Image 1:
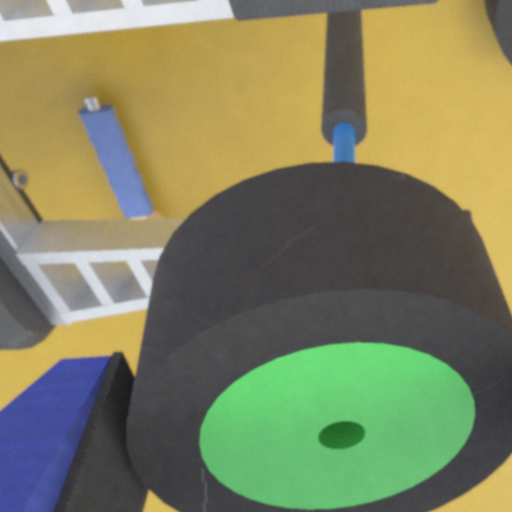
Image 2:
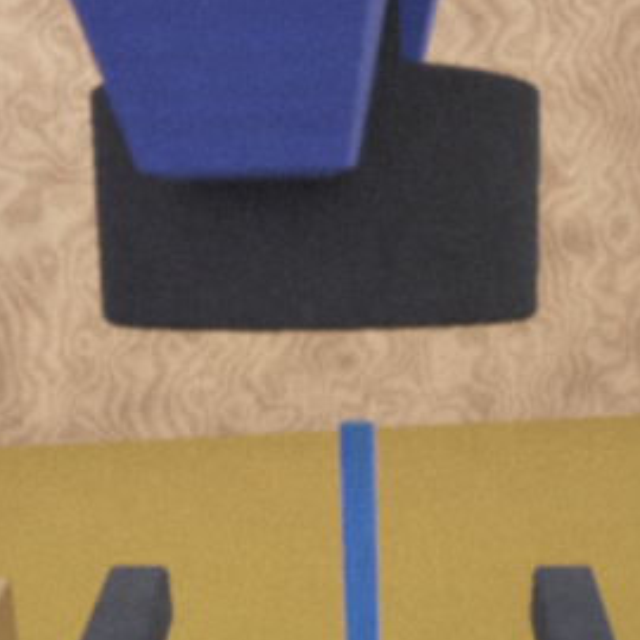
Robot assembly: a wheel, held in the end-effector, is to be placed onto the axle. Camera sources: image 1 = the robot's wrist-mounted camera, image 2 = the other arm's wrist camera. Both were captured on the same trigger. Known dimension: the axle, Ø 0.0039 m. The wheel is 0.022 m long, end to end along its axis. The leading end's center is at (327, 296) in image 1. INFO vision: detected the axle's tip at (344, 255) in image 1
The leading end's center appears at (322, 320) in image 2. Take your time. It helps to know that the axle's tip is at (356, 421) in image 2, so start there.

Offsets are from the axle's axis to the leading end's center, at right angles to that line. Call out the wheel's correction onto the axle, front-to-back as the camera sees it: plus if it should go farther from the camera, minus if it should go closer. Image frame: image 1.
+2.8 mm

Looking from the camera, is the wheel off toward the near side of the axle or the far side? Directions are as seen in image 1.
Near side

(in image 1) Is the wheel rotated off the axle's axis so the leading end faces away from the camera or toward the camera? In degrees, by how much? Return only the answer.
1° away

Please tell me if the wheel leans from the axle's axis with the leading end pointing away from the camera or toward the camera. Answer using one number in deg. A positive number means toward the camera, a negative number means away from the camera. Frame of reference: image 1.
-1

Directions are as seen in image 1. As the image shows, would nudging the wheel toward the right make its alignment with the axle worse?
No

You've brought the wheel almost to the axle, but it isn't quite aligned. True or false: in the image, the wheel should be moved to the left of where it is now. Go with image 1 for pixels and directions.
False
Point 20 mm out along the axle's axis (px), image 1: (344, 361)
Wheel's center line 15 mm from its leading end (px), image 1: (336, 386)
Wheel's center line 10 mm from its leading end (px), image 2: (320, 221)
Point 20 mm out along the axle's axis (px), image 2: (351, 231)
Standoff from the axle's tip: 0.0112 m
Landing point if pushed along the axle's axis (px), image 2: (325, 425)
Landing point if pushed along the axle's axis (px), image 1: (328, 241)

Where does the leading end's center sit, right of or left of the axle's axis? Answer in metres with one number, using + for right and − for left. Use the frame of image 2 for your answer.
-0.0033

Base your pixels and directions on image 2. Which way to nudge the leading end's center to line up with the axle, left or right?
Right
